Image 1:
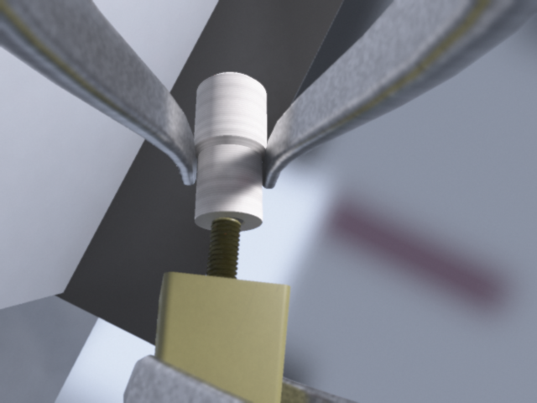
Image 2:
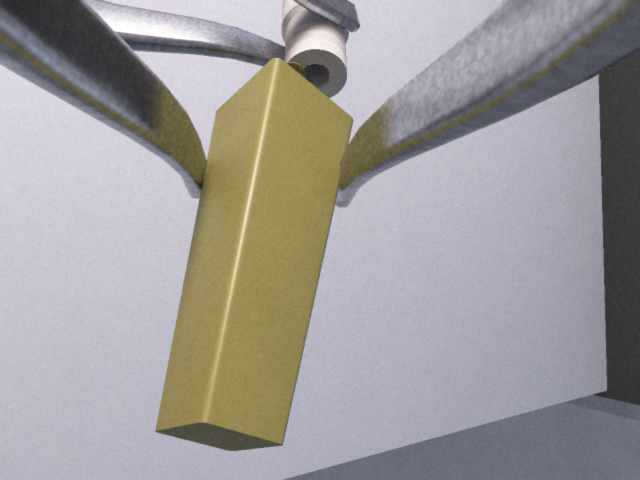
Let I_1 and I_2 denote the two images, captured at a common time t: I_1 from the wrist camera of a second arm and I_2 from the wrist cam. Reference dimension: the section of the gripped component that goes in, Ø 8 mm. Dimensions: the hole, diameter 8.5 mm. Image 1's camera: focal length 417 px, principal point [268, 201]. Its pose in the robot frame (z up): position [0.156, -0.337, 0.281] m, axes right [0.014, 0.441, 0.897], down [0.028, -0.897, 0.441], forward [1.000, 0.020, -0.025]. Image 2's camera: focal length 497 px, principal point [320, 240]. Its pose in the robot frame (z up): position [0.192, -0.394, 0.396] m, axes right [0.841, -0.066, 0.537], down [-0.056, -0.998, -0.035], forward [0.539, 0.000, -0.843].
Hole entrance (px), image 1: [228, 222]
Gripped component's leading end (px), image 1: [226, 223]
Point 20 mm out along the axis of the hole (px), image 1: [227, 293]
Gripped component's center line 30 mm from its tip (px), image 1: [215, 341]
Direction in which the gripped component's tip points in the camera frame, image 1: [0.03, -0.89, 0.45]
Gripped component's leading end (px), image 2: [293, 72]
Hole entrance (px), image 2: [315, 76]
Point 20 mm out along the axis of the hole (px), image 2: [315, 123]
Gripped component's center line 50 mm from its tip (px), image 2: [265, 208]
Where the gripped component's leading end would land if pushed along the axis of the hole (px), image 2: [293, 66]
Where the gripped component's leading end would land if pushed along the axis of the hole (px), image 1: [226, 213]
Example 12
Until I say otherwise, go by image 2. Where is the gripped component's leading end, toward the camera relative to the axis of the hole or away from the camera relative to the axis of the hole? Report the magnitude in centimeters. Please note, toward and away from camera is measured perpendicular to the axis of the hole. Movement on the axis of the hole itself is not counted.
Toward, 0.33 cm
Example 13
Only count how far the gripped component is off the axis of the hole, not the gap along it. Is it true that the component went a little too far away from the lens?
No
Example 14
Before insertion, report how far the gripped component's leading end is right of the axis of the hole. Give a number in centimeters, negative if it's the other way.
-0.68
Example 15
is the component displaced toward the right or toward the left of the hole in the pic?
toward the left
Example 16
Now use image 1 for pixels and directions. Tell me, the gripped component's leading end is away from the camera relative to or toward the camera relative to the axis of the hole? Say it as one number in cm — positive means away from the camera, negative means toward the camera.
-0.75
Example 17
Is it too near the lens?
Yes
